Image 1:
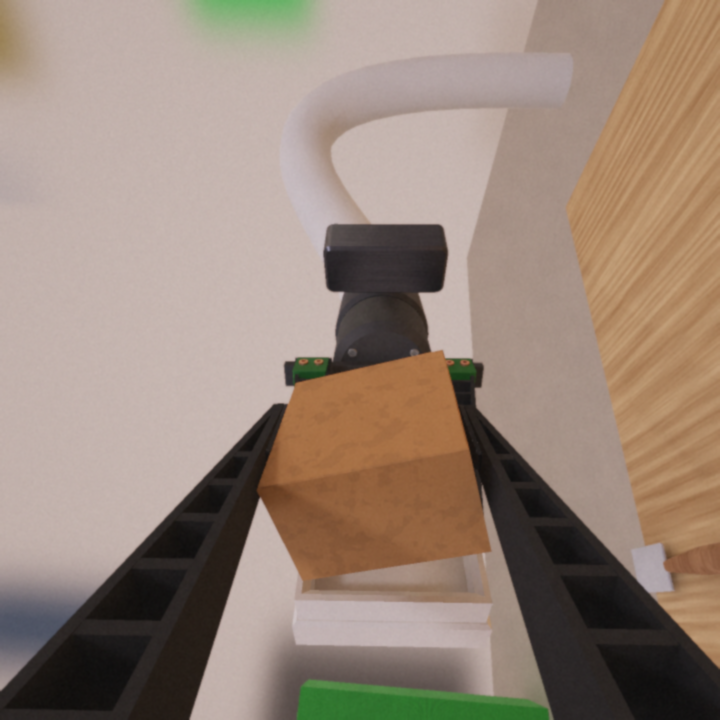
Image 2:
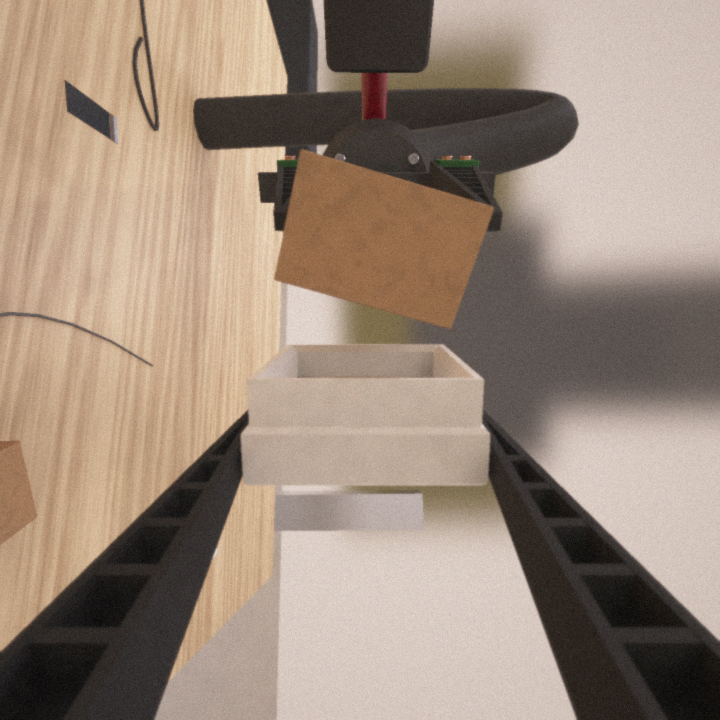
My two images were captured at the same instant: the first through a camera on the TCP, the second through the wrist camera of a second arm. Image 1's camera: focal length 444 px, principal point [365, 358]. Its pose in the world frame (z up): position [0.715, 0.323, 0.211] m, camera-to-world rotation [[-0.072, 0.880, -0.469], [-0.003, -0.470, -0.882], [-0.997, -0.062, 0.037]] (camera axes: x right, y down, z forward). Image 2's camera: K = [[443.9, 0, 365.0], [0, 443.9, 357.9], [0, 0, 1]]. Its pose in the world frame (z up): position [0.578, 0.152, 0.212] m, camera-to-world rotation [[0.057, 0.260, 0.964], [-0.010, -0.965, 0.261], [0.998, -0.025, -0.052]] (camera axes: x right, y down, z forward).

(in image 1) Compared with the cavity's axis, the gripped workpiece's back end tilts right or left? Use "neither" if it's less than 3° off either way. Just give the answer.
Left
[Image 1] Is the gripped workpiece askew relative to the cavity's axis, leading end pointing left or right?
Right
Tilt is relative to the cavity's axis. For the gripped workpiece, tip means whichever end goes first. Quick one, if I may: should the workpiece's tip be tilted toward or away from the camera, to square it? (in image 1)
Away
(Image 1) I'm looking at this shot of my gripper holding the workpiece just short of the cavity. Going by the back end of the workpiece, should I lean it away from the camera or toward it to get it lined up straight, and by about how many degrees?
Toward the camera, 9°
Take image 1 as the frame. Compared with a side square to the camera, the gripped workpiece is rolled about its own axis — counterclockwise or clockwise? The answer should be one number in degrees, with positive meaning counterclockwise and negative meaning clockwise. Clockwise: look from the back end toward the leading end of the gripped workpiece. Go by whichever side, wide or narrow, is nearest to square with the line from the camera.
-13
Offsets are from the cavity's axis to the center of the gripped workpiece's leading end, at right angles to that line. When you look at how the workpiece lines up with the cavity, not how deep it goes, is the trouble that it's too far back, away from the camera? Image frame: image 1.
No
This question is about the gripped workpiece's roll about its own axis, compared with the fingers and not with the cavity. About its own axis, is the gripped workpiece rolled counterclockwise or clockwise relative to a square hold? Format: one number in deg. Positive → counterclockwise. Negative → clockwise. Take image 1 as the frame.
-1
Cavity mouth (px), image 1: [390, 514]
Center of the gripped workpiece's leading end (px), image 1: [392, 496]
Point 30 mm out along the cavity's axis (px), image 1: [393, 446]
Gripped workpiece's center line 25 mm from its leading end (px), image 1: [367, 420]
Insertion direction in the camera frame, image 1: [0.01, 0.80, 0.59]
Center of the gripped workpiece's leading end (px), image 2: [365, 287]
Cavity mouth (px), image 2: [365, 358]
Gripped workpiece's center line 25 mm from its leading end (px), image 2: [391, 195]
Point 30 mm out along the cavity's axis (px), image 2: [365, 243]
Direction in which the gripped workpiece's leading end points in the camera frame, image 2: [-0.27, 0.90, 0.34]
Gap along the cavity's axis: 18.6 mm
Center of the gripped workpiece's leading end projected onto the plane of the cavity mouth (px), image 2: [365, 353]
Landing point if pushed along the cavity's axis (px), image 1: [391, 537]
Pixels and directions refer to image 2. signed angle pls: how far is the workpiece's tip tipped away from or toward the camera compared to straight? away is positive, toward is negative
+10°
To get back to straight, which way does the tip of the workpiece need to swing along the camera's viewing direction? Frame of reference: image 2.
Toward the camera
